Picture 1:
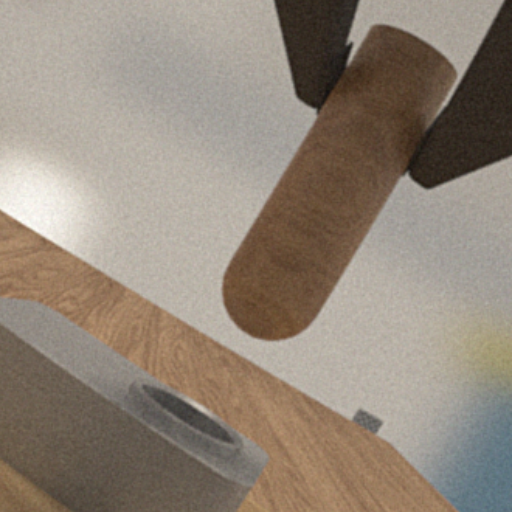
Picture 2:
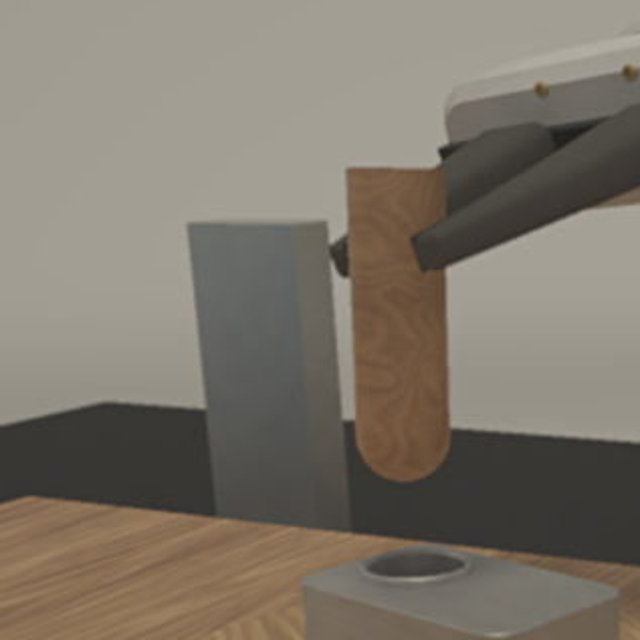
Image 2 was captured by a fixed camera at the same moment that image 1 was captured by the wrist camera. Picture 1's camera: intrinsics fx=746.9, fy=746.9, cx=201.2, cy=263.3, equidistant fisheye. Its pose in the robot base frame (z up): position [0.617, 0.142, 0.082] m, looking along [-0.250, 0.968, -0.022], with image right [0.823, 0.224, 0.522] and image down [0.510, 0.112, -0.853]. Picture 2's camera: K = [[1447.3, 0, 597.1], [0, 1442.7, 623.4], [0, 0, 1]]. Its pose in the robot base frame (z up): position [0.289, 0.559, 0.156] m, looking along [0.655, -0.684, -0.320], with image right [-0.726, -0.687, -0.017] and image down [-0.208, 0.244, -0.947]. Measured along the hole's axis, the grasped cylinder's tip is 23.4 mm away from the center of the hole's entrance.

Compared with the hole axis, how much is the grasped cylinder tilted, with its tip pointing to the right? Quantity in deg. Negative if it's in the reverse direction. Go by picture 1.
0
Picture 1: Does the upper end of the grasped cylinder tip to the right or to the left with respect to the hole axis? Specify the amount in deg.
0°
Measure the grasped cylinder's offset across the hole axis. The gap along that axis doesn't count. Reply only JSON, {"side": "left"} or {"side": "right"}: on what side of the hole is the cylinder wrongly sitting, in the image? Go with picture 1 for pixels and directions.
{"side": "right"}
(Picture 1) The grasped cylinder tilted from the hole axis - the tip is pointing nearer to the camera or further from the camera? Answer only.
Further
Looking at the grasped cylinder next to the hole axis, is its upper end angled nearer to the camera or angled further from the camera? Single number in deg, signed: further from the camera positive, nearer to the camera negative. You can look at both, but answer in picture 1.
-2
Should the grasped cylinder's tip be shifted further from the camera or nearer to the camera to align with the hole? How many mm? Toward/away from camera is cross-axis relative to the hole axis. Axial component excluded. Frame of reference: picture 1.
Nearer, 0.7 mm
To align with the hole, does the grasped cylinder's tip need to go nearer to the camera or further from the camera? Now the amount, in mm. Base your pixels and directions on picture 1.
Nearer, 0.7 mm
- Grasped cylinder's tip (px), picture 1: (246, 332)
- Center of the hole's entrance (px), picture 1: (189, 411)
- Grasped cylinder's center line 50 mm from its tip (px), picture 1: (354, 155)
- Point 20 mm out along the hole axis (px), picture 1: (233, 341)
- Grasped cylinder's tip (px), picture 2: (404, 479)
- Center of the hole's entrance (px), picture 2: (416, 562)
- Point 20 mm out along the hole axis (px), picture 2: (411, 491)
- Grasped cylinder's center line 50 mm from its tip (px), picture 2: (398, 289)
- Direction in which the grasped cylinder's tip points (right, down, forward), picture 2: [-0.01, 0.96, 0.29]
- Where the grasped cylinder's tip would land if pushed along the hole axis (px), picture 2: (409, 562)
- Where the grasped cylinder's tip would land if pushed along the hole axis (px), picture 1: (195, 414)
